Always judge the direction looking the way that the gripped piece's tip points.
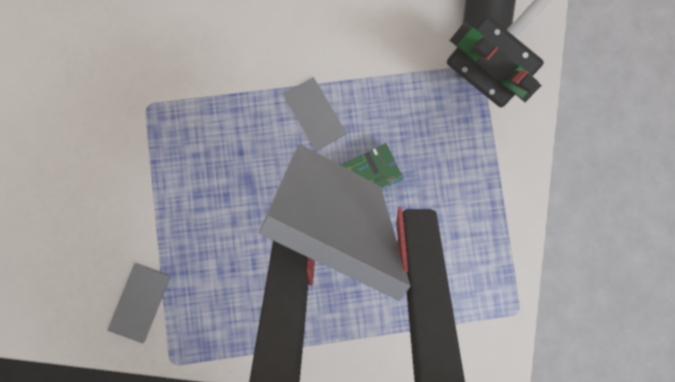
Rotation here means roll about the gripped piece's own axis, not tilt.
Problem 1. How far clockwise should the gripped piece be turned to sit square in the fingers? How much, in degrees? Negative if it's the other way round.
-30
